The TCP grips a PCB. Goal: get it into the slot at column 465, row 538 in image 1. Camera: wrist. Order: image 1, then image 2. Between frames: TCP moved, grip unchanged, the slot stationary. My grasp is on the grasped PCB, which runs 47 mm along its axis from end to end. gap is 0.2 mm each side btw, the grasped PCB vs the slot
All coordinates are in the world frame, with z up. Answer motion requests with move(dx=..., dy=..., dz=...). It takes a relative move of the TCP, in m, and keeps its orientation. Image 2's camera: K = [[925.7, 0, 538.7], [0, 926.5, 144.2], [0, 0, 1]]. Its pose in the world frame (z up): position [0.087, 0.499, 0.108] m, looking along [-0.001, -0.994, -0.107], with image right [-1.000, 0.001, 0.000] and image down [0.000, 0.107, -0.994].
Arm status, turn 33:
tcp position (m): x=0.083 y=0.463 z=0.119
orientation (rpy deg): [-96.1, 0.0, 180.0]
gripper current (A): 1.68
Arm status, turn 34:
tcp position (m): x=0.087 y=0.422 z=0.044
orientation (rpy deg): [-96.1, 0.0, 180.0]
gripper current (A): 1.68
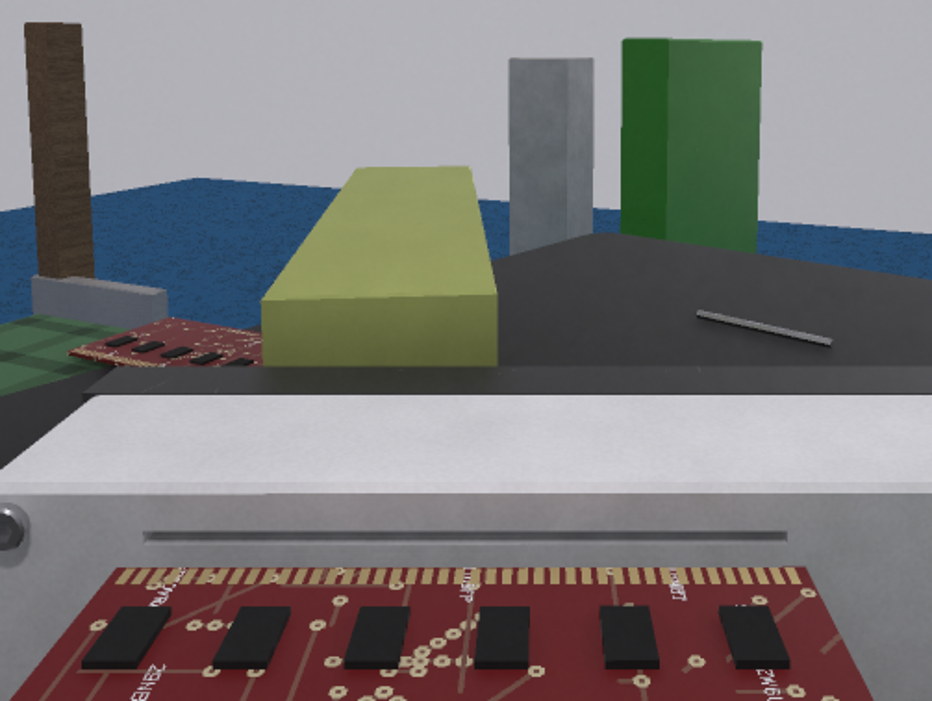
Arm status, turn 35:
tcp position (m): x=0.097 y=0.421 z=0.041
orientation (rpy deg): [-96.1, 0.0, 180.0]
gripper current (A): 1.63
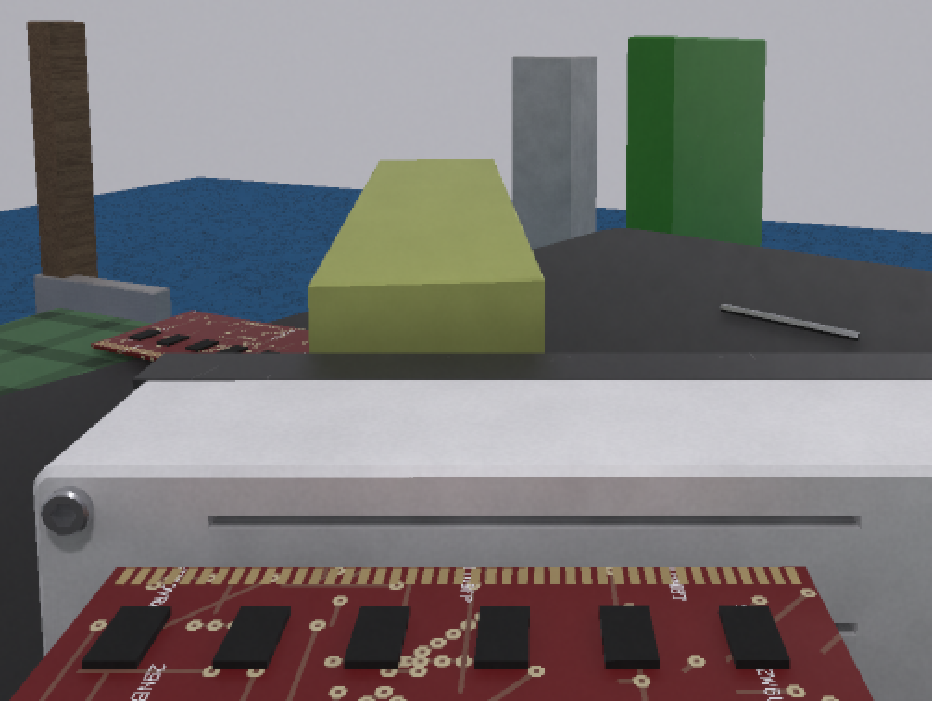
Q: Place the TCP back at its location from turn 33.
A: move(dx=-0.014, dy=0.042, dz=0.078)
